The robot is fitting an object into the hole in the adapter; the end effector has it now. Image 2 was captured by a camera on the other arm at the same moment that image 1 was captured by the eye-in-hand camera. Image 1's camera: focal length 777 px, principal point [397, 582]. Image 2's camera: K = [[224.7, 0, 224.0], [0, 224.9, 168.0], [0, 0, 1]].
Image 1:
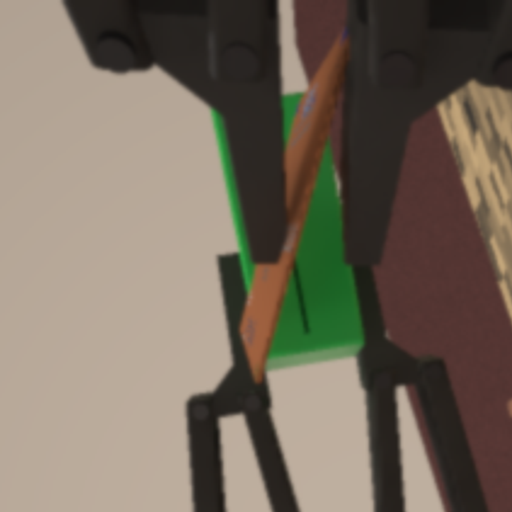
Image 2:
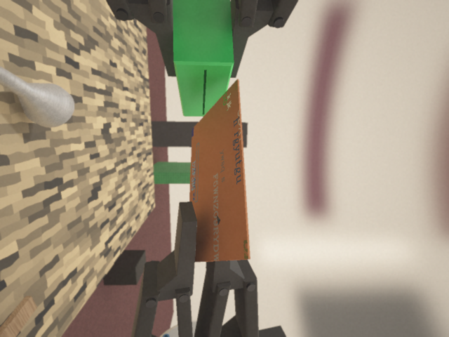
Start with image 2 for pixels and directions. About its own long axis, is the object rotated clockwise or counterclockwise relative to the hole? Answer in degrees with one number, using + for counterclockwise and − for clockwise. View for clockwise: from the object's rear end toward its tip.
-26.9

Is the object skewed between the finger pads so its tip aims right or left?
Right

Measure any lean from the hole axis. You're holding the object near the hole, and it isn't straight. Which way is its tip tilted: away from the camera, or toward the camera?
away

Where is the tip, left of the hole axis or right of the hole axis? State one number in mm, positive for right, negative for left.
4

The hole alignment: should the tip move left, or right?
Left

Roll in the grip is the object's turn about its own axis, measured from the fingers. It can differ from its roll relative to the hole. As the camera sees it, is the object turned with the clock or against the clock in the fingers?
with

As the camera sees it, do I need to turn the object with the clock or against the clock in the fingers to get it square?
against

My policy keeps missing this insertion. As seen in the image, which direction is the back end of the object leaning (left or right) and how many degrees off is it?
Left, 2.0 degrees
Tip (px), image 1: [269, 222]
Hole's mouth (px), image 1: [287, 226]
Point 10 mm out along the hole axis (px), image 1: [286, 215]
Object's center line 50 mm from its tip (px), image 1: [285, 216]
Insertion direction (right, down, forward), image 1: [-0.13, -0.18, 0.97]
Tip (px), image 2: [211, 107]
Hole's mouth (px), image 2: [204, 96]
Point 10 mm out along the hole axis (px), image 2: [204, 112]
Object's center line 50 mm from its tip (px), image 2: [212, 186]
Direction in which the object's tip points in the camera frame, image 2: [-0.02, -0.92, 0.39]
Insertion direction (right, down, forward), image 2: [-0.05, -0.98, 0.17]
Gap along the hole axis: 7 mm
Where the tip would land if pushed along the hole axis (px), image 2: [211, 96]
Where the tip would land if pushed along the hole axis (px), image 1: [270, 229]
